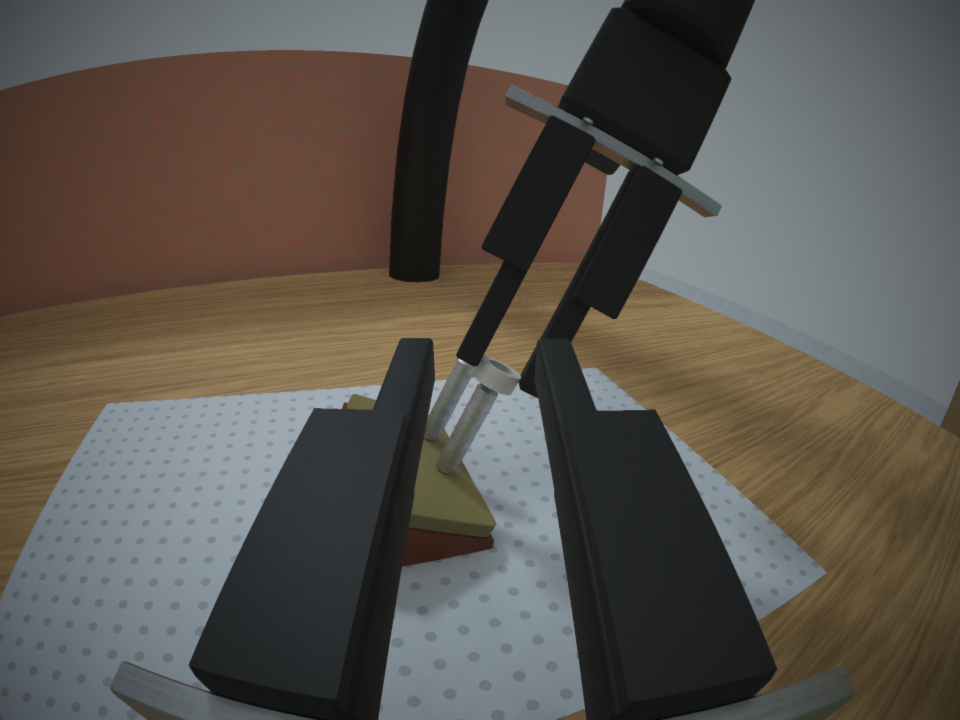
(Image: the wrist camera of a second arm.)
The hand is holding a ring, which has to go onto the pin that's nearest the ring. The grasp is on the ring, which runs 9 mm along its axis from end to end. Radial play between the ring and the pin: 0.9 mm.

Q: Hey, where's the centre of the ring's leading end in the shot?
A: (492, 383)
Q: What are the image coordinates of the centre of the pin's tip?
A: (489, 387)
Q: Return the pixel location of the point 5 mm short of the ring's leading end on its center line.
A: (497, 374)
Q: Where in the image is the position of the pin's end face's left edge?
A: (481, 383)
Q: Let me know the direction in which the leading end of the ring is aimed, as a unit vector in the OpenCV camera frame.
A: [-0.47, 0.86, 0.22]
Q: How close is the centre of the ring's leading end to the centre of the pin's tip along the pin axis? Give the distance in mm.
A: 2.7 mm
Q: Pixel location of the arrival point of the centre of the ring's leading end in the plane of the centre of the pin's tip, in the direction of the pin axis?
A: (489, 388)
